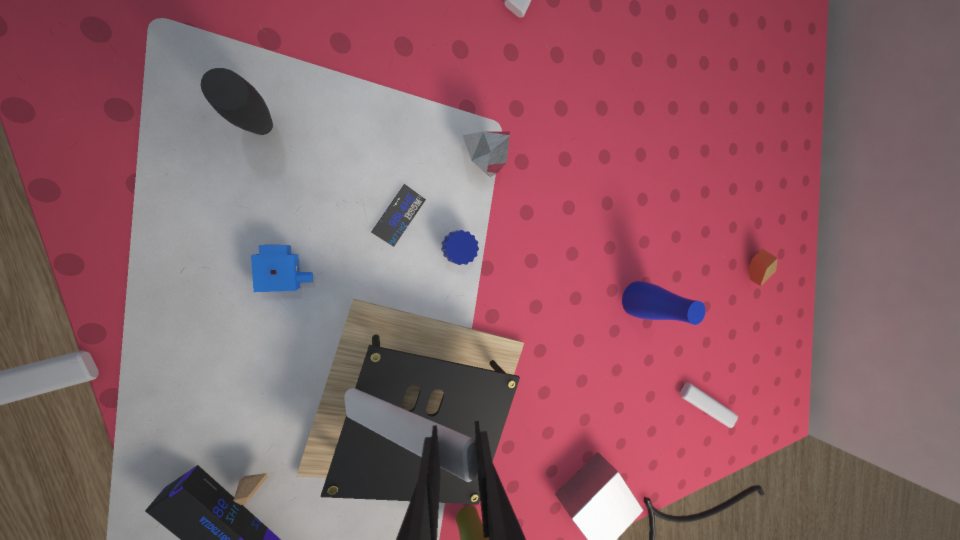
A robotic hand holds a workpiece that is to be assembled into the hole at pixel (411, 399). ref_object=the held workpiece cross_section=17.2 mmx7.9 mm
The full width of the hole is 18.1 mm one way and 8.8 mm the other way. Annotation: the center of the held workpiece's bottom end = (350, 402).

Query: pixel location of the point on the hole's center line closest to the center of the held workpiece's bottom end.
(411, 400)
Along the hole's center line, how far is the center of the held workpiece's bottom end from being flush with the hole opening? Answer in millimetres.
2.3 mm
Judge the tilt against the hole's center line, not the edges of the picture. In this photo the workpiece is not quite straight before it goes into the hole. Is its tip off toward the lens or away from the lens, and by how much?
Away from the lens, 5°
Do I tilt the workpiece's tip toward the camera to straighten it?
Yes.
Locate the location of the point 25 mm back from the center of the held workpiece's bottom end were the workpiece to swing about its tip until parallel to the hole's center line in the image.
(347, 426)
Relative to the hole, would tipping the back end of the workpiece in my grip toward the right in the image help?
No
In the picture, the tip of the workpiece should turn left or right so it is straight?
right
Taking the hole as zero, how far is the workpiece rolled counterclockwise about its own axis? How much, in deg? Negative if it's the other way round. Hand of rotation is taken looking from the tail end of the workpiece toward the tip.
22
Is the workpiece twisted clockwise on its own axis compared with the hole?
No
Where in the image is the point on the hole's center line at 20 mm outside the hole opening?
(414, 416)
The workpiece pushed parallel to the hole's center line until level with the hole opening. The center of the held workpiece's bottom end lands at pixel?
(351, 400)
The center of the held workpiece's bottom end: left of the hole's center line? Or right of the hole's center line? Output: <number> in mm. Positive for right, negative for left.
-34.0
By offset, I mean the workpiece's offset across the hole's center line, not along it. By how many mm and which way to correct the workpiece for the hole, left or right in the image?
34.0 mm right
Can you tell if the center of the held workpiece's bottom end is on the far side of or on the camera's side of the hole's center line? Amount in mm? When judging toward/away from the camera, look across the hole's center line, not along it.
4.6 mm to the camera's side
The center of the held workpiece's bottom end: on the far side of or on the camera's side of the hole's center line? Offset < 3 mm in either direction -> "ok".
Camera's side
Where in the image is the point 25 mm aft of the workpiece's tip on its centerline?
(375, 414)
